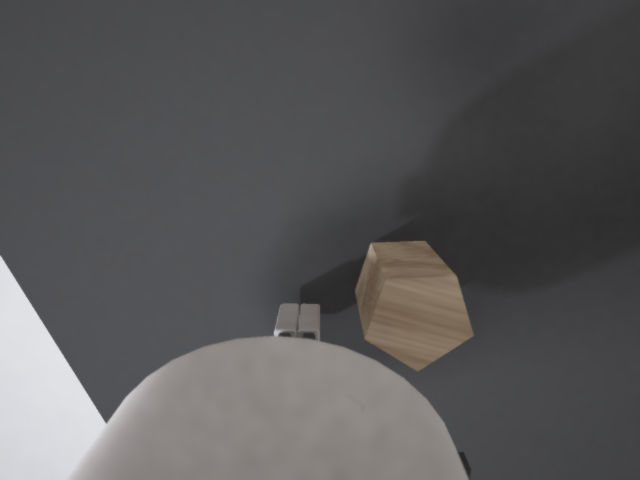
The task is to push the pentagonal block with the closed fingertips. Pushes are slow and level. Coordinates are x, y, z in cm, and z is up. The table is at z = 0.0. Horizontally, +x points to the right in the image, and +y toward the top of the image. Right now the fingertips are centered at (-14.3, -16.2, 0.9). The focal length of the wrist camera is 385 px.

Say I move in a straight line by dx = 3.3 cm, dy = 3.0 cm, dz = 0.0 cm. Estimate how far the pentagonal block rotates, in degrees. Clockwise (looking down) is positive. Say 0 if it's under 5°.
30
